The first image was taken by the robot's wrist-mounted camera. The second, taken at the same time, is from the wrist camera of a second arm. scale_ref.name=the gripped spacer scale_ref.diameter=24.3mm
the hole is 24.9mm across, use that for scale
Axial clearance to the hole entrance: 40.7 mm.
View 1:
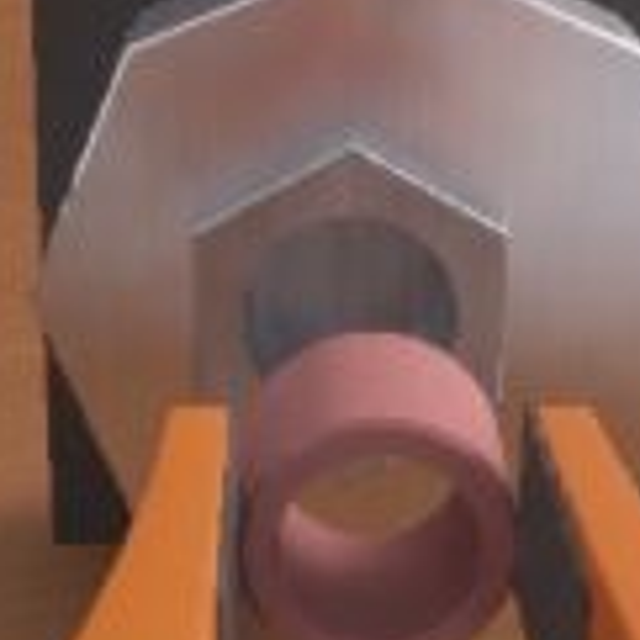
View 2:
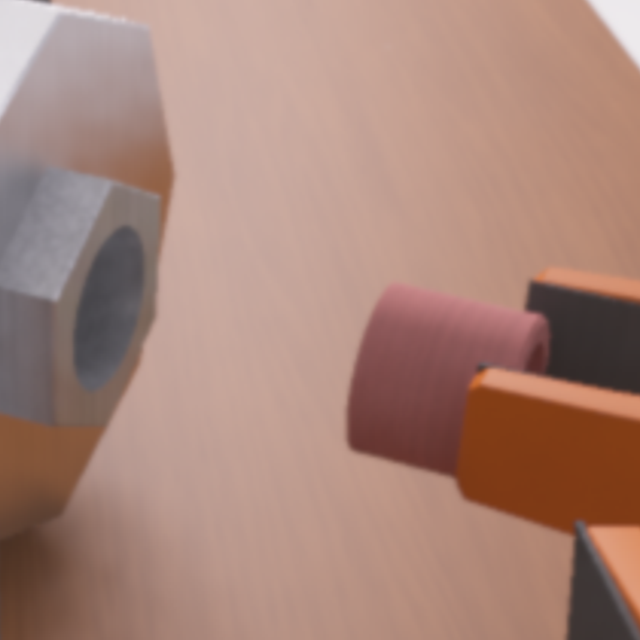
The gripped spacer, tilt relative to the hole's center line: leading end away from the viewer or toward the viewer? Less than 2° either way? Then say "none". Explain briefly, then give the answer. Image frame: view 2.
If it were straight, the gripped spacer would be seen about 77° from end-on
It's seen about 76° from end-on
Its tail end leans 77 - 76 = 1° toward the viewer, so its leading end points away from the viewer
Answer: none
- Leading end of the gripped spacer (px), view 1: [370, 453]
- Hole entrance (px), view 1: [350, 319]
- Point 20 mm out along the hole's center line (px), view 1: [356, 383]
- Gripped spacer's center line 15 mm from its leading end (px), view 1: [376, 521]
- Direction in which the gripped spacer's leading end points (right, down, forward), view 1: [0.02, -0.35, 0.93]
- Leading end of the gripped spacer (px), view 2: [375, 367]
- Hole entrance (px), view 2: [110, 309]
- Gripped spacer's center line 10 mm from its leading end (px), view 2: [444, 384]
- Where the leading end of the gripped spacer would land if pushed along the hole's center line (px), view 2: [111, 302]
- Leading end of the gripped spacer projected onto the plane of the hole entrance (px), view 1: [355, 312]
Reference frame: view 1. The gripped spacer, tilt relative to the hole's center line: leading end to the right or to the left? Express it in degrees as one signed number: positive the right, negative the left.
0
